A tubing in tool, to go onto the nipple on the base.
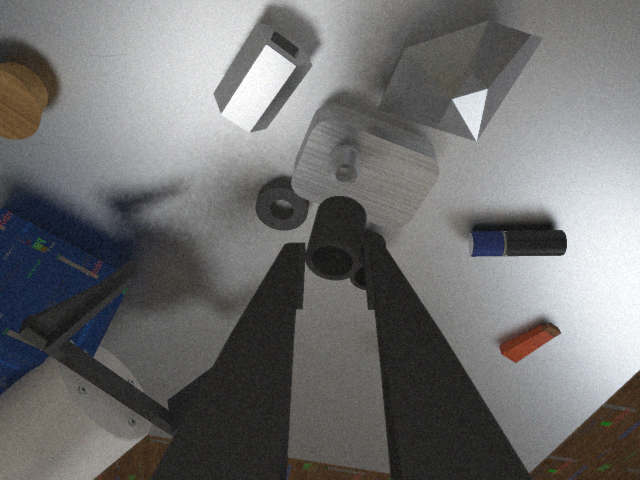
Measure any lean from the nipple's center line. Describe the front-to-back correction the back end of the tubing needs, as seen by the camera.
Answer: Leaning toward the camera

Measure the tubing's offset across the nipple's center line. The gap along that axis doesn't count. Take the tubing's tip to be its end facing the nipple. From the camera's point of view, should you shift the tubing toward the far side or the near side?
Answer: The near side

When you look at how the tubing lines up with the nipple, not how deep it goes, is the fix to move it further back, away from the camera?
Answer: No

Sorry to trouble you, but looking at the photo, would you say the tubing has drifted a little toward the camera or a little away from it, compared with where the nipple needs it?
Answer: away

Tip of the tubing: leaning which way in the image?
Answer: Right
